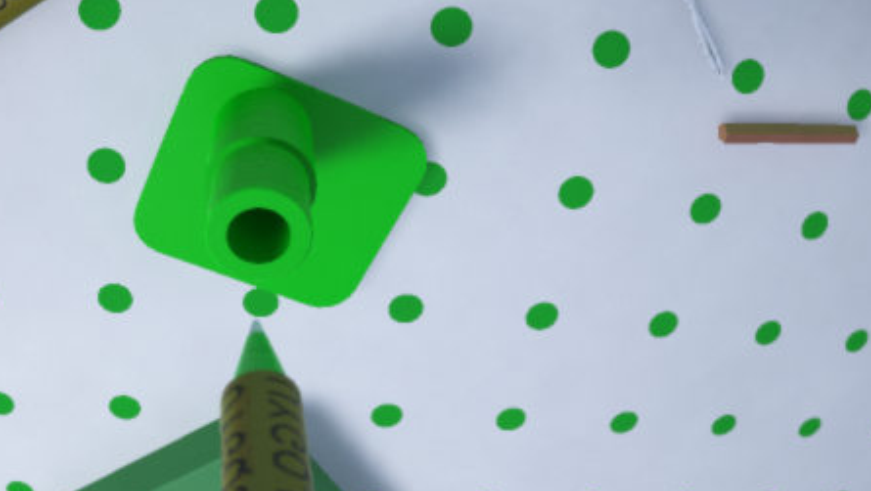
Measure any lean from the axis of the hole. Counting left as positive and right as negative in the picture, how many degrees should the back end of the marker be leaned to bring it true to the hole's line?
3°
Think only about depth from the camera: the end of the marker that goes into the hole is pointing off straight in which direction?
Away from the camera
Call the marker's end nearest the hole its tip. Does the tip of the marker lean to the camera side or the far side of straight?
It leans to the far side, by 3°.
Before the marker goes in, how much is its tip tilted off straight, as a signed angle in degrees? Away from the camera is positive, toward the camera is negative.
+3°
